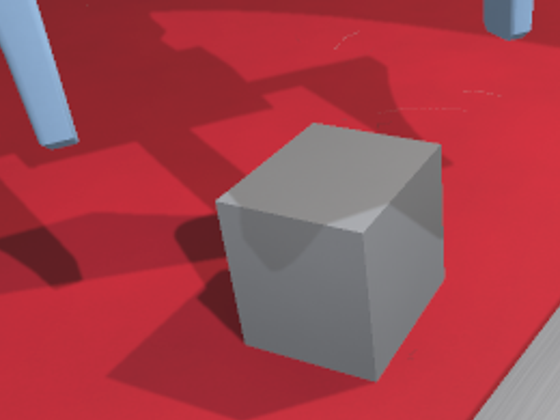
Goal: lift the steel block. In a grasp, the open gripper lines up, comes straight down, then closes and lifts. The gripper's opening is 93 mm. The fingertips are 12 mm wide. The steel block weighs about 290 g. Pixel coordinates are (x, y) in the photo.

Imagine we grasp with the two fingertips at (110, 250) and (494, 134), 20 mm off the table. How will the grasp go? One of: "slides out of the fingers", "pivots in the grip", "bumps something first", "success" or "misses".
slides out of the fingers
